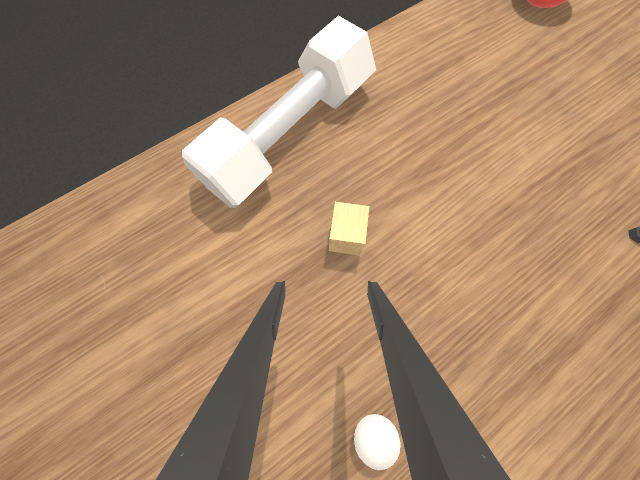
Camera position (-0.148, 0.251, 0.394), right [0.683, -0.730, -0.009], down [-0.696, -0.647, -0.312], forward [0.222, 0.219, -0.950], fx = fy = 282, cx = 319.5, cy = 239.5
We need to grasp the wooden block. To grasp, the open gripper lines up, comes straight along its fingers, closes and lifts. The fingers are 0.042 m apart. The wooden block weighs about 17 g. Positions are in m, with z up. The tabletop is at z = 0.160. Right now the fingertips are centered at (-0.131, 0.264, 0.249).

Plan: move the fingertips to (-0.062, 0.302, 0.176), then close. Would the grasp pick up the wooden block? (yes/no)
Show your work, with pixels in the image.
Open fingertips: (322, 210) and (372, 210)
Their height above the table: 0.016 m
Way in: clear.
The fingers overlap it by 0.026 m from their tips.
Width at the pads: 0.028 m
Once gripped, the pads press on it head-on.
Weight: about 17 g
Center of mass: (348, 229)
The pads can hold that.
Answer: yes
